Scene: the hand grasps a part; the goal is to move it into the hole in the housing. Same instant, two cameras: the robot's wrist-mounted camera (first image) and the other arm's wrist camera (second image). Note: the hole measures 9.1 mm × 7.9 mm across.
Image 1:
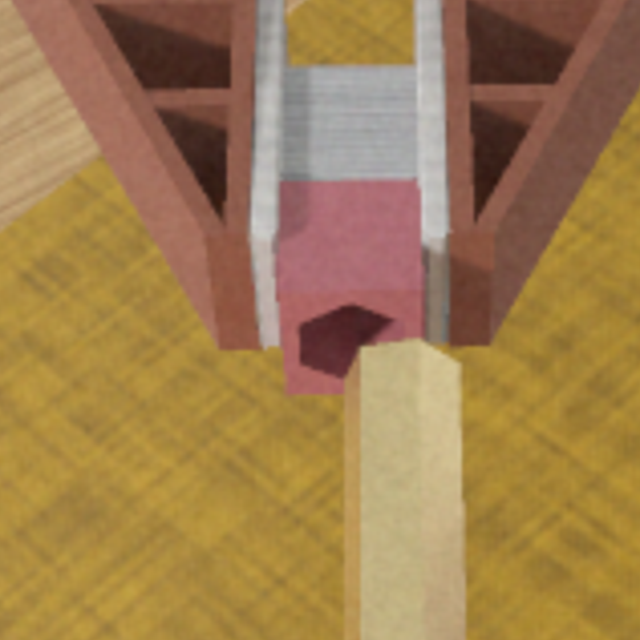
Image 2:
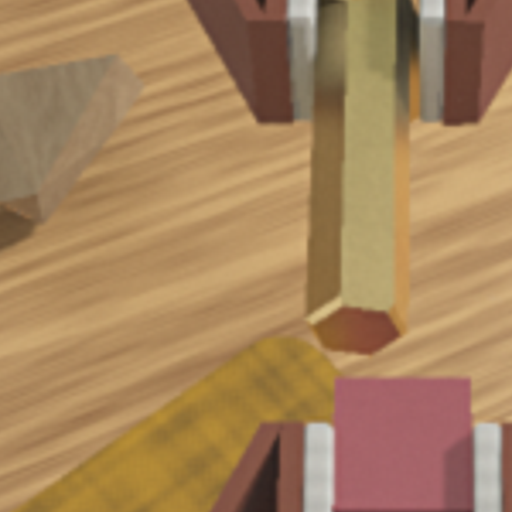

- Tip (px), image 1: (401, 365)
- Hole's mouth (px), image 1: (352, 344)
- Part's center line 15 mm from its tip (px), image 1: (403, 549)
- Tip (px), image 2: (357, 331)
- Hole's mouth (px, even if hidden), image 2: (402, 411)
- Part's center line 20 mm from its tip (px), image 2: (360, 136)
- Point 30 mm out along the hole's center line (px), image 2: (402, 99)
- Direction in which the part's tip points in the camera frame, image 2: [0.00, 0.87, -0.50]
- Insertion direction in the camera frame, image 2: [0.00, 0.92, -0.40]
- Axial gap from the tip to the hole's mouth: 5 mm
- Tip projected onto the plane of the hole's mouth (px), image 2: (356, 390)
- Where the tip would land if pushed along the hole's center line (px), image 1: (400, 310)

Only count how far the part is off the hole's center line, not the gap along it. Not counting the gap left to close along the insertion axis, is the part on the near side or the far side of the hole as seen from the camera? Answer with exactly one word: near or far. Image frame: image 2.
near

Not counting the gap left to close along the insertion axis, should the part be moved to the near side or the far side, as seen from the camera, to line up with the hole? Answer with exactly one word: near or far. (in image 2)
far

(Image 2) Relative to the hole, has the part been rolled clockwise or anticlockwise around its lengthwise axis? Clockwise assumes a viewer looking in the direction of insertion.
Clockwise

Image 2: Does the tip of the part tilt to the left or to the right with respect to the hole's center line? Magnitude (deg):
0 degrees

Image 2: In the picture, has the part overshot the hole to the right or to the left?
It has overshot to the left.

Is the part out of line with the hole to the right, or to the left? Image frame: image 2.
left

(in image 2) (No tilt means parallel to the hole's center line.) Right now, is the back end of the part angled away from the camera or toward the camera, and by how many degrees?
Away from the camera, 6 degrees

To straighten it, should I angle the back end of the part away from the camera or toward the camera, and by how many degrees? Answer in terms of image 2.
Toward the camera, 6 degrees

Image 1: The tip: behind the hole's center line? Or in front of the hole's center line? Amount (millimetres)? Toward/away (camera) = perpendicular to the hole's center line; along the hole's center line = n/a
In front, 4 mm

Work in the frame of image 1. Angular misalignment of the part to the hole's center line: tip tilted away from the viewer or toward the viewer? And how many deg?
Toward, 6 degrees

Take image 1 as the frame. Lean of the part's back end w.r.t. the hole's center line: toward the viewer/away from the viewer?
Away
